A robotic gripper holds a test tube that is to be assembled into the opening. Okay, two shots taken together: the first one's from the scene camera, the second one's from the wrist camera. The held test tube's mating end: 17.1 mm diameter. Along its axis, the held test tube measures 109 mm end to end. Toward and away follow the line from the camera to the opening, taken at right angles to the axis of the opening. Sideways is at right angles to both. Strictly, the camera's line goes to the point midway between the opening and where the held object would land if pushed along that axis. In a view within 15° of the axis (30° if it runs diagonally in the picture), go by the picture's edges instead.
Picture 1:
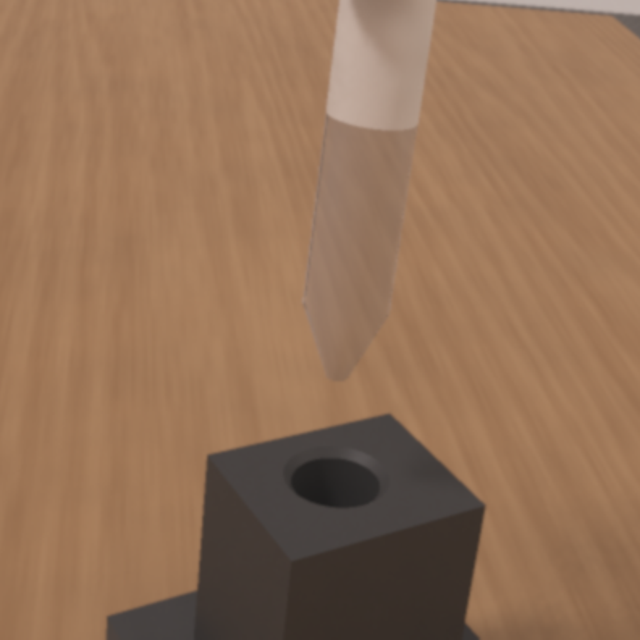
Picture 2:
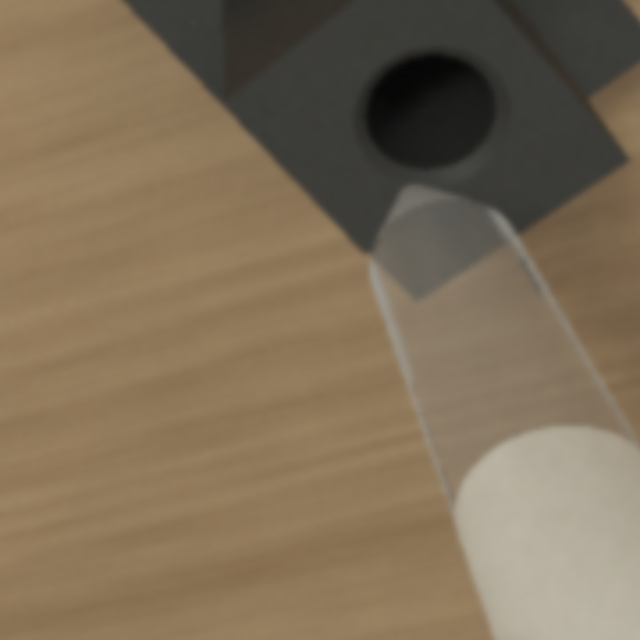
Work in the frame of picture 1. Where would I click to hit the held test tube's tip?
(336, 376)
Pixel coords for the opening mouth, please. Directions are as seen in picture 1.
(336, 476)
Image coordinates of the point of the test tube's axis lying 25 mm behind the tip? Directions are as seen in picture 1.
(352, 260)
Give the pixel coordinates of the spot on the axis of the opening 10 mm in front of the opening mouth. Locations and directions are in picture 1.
(341, 436)
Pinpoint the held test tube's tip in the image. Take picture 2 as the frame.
(414, 199)
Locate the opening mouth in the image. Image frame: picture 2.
(432, 117)
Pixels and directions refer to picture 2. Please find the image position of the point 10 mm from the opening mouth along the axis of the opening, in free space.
(444, 147)
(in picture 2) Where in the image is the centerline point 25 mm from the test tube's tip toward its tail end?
(467, 312)
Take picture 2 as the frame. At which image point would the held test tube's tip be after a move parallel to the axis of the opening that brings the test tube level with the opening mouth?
(385, 109)
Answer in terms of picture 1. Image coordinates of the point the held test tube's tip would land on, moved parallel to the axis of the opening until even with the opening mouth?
(323, 492)
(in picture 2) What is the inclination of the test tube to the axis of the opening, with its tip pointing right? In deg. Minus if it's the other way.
-4
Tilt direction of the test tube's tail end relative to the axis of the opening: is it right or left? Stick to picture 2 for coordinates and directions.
Right
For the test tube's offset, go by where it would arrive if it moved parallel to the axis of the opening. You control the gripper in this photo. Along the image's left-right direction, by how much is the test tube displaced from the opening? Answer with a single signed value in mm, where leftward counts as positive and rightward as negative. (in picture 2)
+5.9 mm
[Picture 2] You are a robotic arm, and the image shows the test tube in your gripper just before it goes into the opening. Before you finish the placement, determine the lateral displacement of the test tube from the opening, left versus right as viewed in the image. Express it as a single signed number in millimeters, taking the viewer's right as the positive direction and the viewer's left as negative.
-5.9 mm
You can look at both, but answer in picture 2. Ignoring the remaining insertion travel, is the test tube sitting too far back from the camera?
No.
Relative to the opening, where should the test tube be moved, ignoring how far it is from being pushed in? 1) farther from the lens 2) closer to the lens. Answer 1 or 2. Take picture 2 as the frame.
1
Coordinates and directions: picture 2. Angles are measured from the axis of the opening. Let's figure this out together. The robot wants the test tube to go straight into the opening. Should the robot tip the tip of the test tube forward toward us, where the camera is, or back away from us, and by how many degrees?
Back away from us, 2 degrees.
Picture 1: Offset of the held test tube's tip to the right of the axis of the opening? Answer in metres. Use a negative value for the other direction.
-0.0023
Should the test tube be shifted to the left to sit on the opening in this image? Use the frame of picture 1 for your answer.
No
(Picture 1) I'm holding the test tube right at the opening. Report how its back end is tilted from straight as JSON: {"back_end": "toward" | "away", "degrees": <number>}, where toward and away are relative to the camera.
{"back_end": "away", "degrees": 4}
